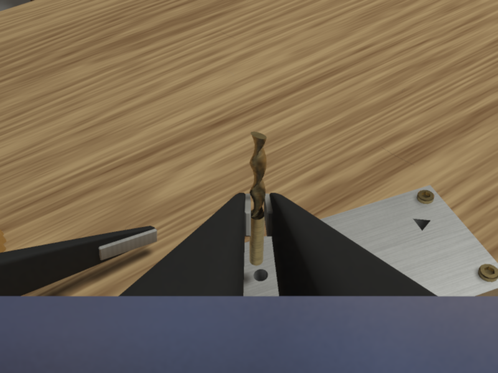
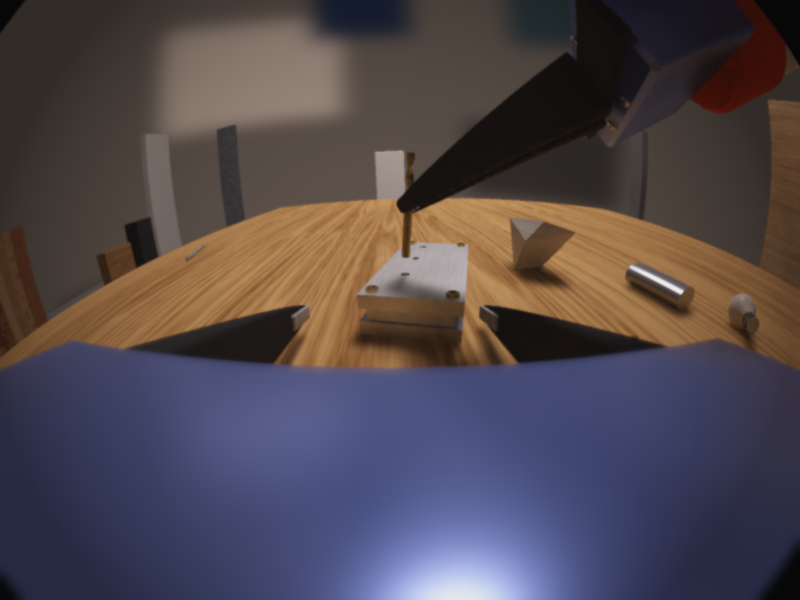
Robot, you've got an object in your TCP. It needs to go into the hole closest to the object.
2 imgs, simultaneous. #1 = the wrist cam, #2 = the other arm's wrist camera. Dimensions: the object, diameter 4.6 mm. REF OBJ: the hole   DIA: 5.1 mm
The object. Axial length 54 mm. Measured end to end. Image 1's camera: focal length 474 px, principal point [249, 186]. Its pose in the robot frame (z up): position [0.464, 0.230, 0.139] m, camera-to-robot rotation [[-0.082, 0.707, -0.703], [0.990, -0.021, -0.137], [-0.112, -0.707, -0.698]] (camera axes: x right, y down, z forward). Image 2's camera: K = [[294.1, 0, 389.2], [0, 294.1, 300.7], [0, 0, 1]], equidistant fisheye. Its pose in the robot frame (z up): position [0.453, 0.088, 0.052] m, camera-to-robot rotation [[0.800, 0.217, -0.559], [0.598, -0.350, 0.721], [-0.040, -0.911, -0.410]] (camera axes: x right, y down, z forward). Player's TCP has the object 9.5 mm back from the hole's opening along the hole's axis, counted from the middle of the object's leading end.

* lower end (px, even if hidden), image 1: [256, 260]
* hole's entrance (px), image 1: [260, 275]
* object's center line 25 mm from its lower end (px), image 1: [257, 211]
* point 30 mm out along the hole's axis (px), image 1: [251, 218]
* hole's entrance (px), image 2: [405, 274]
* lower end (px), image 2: [405, 257]
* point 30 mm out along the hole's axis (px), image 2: [403, 218]
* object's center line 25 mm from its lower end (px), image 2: [408, 209]
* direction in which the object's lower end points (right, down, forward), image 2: [-0.04, 0.94, 0.33]
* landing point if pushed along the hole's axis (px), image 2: [406, 274]
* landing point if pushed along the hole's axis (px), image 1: [259, 277]
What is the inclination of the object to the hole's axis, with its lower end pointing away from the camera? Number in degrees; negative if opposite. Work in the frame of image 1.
2
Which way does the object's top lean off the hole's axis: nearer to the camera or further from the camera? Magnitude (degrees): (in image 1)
2° nearer
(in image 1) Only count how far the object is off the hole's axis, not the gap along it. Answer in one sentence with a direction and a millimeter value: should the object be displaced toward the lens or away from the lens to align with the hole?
It should be displaced 0.7 mm away from the lens.
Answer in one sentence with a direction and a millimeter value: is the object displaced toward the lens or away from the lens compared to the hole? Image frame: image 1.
It is displaced 0.7 mm toward the lens.
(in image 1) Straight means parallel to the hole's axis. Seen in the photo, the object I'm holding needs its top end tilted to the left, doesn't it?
Yes
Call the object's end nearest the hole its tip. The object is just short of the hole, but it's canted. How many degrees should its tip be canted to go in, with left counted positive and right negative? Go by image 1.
-6°
